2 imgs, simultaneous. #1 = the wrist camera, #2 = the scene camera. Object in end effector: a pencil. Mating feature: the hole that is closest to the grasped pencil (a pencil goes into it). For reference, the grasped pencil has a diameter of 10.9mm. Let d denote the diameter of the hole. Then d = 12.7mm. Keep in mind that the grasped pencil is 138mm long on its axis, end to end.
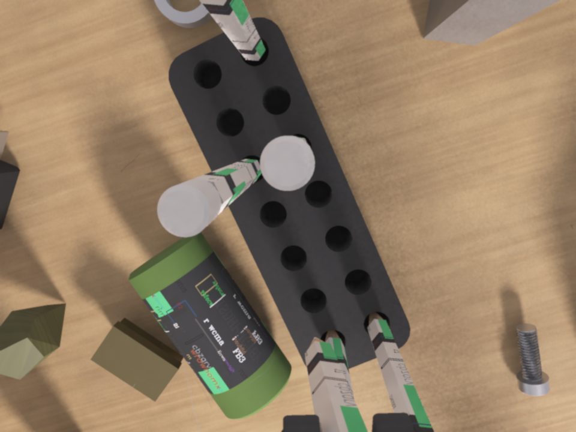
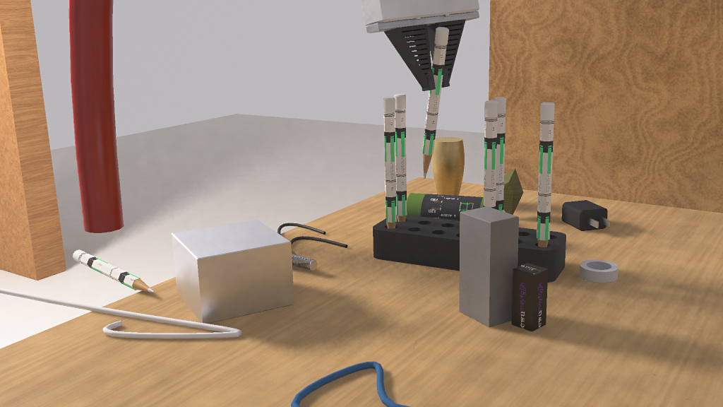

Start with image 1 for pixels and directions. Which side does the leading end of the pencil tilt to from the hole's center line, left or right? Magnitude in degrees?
3° left

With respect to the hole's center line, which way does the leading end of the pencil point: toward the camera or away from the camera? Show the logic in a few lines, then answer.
If it were straight, the pencil would be seen about 25° from end-on
It's seen about 13° from end-on
Its rear end leans 25 - 13 = 12° toward the camera, so its leading end points away from the camera
Answer: away
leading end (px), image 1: (315, 338)
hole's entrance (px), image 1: (313, 300)
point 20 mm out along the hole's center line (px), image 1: (314, 317)
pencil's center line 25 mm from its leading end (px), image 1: (320, 355)
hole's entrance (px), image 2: (424, 222)
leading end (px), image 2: (424, 178)
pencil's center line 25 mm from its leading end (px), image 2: (427, 153)
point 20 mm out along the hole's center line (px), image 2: (424, 201)
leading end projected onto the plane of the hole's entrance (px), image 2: (424, 222)
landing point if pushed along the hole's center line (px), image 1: (313, 299)
